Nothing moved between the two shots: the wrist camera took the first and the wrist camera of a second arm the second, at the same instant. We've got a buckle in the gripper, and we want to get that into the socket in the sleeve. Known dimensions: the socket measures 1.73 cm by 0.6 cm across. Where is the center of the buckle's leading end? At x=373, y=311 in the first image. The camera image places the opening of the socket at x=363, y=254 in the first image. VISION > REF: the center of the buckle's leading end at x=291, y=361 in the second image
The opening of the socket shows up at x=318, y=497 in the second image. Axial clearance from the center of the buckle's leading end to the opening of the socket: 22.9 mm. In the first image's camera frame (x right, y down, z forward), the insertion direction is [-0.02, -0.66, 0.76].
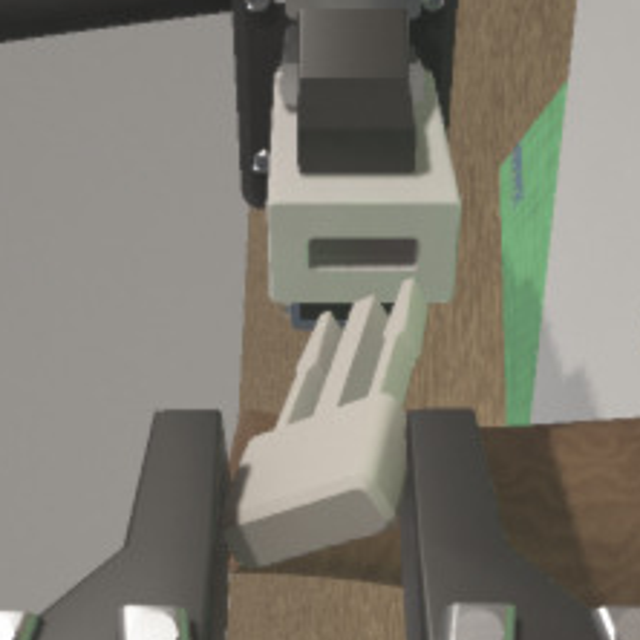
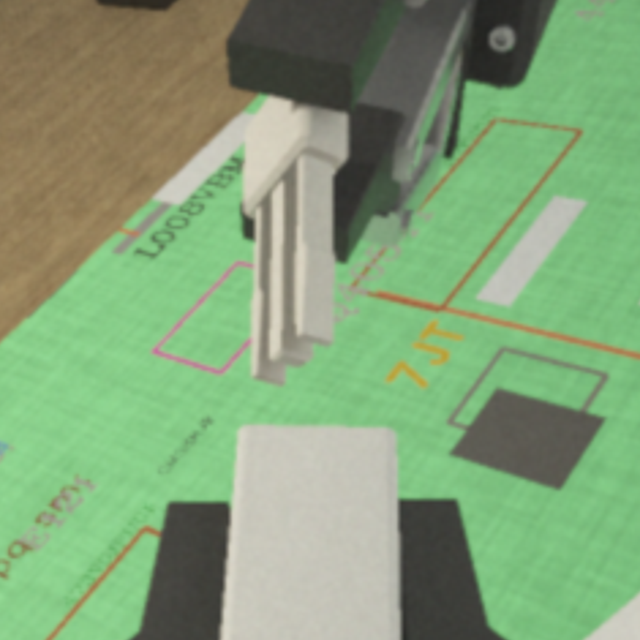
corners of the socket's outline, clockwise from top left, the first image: x=307, y=237, x=420, y=237, x=417, y=271, x=307, y=271
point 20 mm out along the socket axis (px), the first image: x=368, y=326
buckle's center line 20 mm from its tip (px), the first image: x=346, y=394
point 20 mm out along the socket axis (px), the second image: x=321, y=375
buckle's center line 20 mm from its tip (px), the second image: x=292, y=238
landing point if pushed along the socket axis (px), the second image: x=283, y=498
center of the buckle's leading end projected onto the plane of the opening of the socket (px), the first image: x=367, y=229

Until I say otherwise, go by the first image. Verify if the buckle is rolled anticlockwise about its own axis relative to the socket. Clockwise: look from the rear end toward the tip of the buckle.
yes

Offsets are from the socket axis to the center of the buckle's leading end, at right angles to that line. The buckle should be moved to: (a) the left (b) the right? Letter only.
a

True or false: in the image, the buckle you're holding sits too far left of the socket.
False

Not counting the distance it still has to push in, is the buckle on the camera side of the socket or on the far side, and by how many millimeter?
On the camera side, 4.2 mm.

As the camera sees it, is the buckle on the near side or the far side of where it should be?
the near side

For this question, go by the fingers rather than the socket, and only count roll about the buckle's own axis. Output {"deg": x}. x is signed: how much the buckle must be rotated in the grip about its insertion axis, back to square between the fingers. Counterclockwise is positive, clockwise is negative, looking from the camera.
{"deg": -30.5}

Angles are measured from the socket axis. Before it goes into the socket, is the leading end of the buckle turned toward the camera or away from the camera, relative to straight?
away

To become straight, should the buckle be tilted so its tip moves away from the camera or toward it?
It should be tilted so its tip moves toward the camera.

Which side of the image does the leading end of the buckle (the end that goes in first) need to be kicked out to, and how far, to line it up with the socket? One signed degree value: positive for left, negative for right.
12.3°

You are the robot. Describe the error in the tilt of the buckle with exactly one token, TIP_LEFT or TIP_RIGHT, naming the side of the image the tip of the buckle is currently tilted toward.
TIP_RIGHT
